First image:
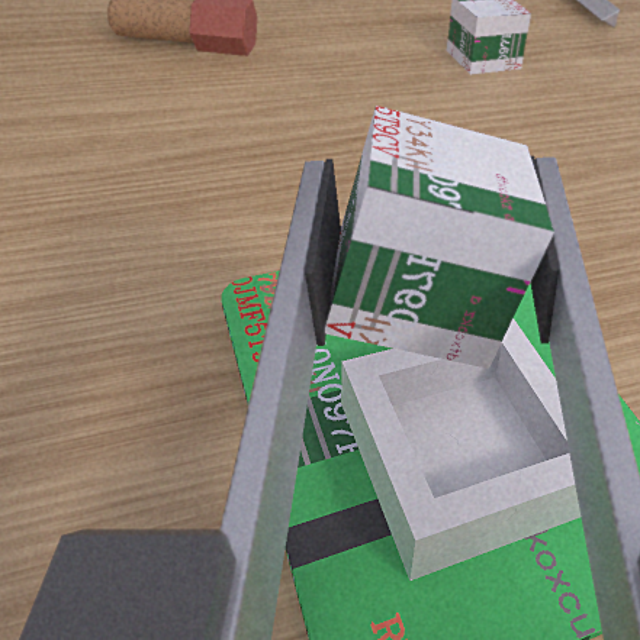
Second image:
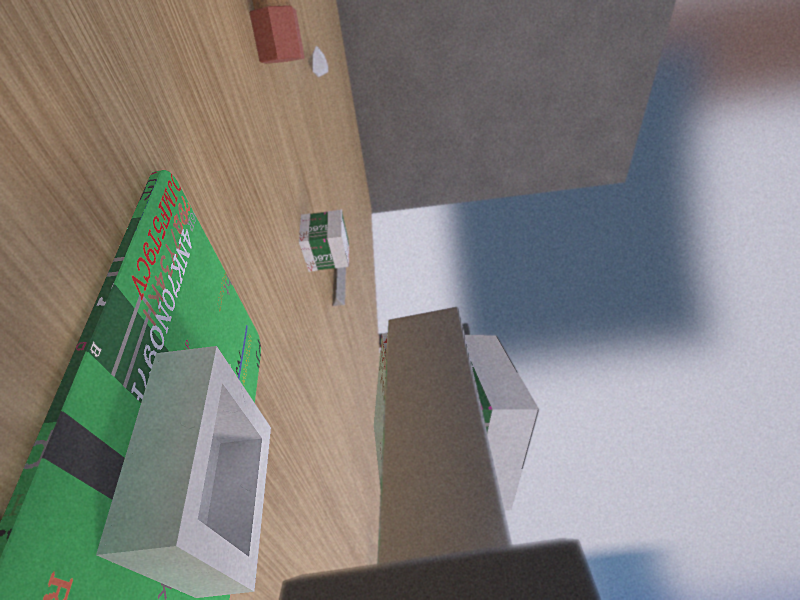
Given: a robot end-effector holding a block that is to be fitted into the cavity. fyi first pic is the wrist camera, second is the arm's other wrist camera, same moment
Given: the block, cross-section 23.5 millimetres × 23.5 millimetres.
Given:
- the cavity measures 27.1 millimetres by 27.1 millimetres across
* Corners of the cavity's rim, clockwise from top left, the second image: (222, 383), (262, 438), (249, 556), (197, 519)
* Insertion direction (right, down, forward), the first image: [-0.07, 0.81, 0.59]
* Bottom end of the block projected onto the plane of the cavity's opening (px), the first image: (395, 432)

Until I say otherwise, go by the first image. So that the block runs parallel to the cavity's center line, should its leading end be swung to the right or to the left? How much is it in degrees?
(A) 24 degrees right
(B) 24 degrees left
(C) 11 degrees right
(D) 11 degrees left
C

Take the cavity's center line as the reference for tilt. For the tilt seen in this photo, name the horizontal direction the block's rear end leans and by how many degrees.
Right, 11°
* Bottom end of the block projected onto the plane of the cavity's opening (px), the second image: (208, 439)
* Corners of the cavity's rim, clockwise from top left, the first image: (378, 375), (502, 343), (573, 451), (434, 498)

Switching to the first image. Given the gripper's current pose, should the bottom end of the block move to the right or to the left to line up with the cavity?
Right

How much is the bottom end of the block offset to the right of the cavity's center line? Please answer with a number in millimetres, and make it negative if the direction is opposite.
-13.3
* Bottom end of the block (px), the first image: (407, 297)
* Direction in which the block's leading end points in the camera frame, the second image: [-0.99, -0.03, -0.15]

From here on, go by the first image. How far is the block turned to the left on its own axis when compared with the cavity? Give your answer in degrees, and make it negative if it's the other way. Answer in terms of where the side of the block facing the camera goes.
23

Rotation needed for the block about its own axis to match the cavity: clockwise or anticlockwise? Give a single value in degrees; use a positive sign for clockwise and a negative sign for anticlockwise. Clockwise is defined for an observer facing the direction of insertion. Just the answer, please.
-23
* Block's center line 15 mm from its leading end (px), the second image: (459, 418)
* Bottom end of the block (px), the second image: (382, 418)
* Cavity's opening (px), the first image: (472, 412)
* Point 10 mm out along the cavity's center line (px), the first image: (479, 376)

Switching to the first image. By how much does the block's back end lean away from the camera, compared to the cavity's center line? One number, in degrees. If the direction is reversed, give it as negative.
6

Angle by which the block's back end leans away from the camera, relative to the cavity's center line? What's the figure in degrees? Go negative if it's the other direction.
6
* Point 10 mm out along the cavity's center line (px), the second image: (282, 465)
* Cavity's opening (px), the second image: (235, 471)
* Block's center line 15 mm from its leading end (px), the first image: (437, 216)

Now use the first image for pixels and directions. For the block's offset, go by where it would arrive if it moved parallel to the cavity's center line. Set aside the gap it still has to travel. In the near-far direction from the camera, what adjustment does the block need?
Move it farther from the camera.
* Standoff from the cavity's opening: 33.2 mm
